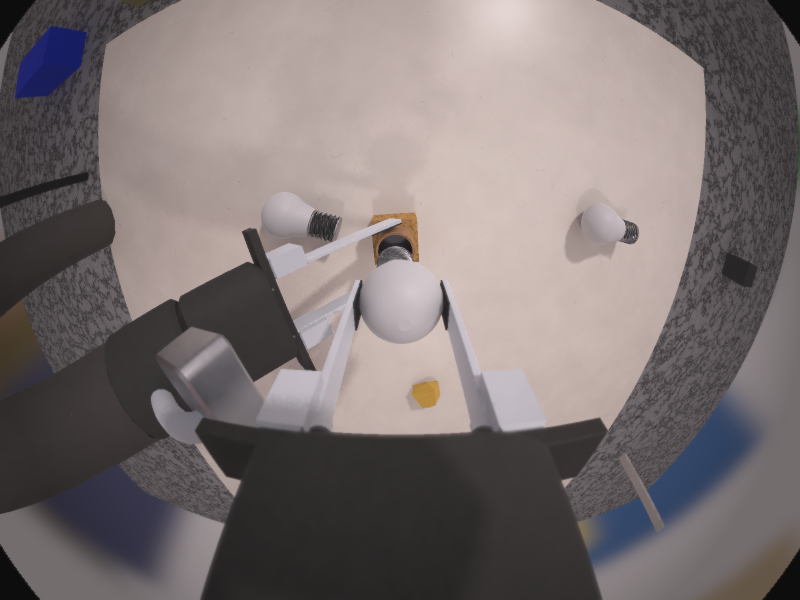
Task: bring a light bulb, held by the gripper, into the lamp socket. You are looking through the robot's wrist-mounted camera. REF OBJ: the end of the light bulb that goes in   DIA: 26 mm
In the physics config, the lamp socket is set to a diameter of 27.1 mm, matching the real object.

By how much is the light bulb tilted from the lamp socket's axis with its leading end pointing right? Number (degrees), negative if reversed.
-3.7
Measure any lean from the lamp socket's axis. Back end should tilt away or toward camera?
toward
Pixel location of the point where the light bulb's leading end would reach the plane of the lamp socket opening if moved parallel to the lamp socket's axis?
(395, 251)
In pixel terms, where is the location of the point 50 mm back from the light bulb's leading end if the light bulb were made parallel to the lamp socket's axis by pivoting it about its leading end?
(394, 293)
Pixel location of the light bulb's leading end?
(395, 263)
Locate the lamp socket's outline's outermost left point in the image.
(378, 251)
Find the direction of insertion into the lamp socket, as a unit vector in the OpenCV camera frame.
[-0.01, -0.43, 0.90]
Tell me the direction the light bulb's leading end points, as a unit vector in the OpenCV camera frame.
[-0.08, -0.48, 0.87]
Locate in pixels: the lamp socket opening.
(395, 251)
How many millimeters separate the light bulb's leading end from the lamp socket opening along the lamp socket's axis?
Unclear at this size: about 22 to 47 mm. A closer look would help.
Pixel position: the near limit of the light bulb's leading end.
(395, 246)
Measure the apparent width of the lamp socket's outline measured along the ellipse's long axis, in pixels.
34 px
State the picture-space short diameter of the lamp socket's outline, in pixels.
33 px
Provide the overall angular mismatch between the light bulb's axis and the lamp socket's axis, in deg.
4.8 degrees
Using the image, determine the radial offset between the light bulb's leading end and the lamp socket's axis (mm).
0.4 mm
